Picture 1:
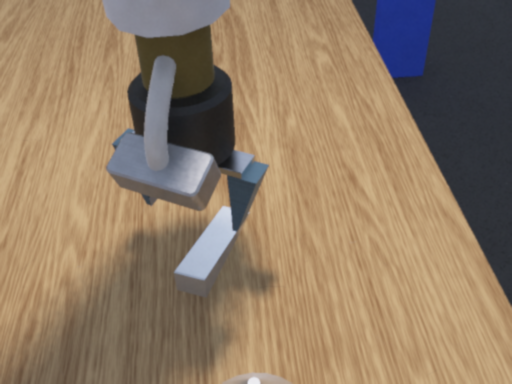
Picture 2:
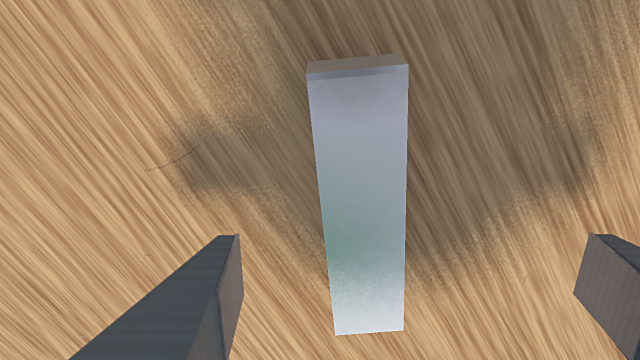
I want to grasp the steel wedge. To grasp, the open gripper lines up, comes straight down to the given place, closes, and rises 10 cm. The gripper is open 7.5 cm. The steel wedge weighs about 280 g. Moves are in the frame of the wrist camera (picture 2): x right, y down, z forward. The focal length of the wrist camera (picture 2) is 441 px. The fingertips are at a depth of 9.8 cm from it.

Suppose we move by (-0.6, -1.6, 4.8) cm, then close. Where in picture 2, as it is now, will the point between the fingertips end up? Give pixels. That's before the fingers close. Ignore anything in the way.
(363, 188)

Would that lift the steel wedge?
Yes.

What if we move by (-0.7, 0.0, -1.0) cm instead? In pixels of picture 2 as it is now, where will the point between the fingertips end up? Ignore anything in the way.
(384, 273)

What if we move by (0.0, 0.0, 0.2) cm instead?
(409, 262)

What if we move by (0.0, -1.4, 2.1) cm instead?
(395, 198)

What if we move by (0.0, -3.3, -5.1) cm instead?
(512, 47)

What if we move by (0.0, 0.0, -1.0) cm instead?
(421, 273)

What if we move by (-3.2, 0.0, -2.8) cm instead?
(247, 297)
